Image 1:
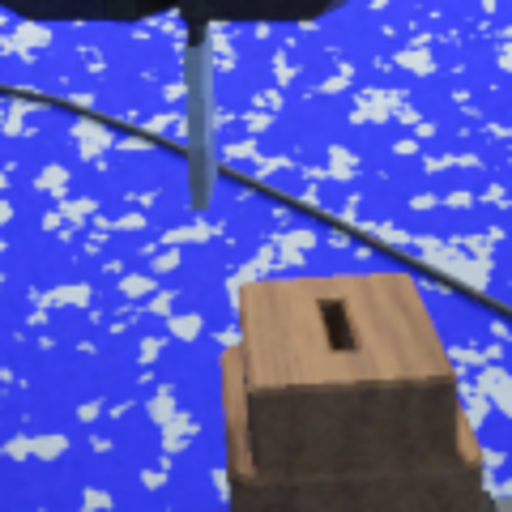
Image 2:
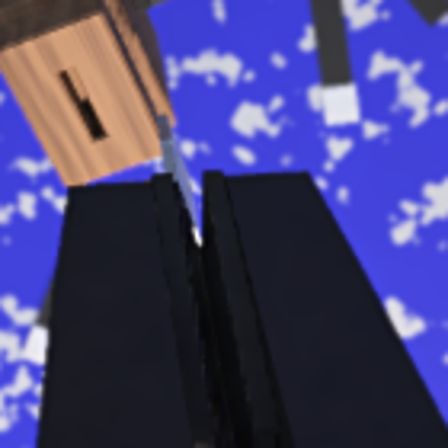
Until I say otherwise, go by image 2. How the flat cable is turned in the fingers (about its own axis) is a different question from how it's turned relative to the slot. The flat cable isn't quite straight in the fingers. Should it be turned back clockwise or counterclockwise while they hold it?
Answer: It should be turned back clockwise, 15 degrees.

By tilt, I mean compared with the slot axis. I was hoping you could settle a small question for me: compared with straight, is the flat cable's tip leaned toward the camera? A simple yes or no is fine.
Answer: Yes

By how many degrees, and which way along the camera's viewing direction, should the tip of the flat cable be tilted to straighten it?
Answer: 2° away from the camera

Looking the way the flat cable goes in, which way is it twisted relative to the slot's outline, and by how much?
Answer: Clockwise, 5°

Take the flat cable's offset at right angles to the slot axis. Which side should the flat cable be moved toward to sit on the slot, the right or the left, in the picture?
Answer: left

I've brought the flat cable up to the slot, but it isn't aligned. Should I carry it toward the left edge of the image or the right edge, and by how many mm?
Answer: The left edge, 8.6 mm

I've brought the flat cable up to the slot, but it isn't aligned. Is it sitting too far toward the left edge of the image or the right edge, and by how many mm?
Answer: The right edge, 8.6 mm
